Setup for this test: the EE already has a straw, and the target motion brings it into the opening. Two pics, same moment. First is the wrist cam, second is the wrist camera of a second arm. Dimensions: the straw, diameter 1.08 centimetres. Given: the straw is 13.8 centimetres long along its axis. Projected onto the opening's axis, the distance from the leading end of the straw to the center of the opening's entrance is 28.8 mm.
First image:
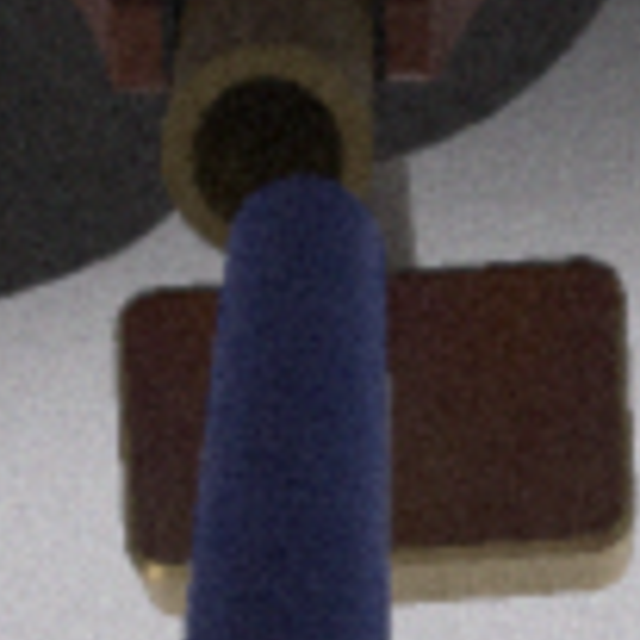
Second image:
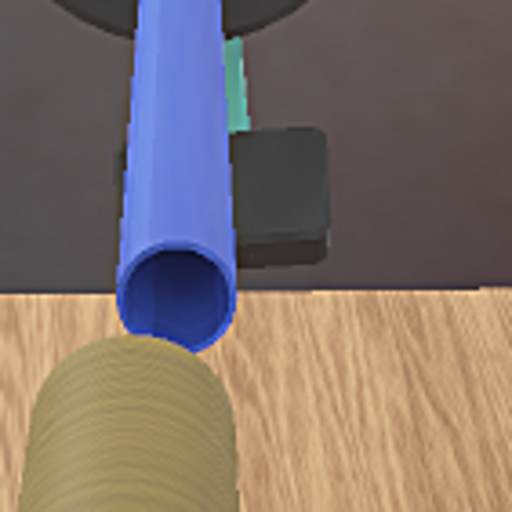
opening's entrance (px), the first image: [267, 157]
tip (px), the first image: [305, 259]
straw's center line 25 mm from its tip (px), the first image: [299, 376]
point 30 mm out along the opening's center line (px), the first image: [257, 275]
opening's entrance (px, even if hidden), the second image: [132, 432]
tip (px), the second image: [176, 299]
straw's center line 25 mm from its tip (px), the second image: [177, 205]
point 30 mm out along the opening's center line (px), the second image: [140, 289]
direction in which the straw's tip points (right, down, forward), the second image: [-0.02, 0.56, -0.83]
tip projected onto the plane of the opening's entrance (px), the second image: [175, 438]
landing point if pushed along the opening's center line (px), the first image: [310, 146]
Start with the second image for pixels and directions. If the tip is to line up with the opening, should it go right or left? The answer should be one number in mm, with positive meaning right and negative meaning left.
-3.3
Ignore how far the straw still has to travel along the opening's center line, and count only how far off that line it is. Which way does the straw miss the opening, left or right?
right
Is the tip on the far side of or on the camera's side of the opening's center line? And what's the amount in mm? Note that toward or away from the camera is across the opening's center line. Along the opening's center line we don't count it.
0.4 mm to the far side
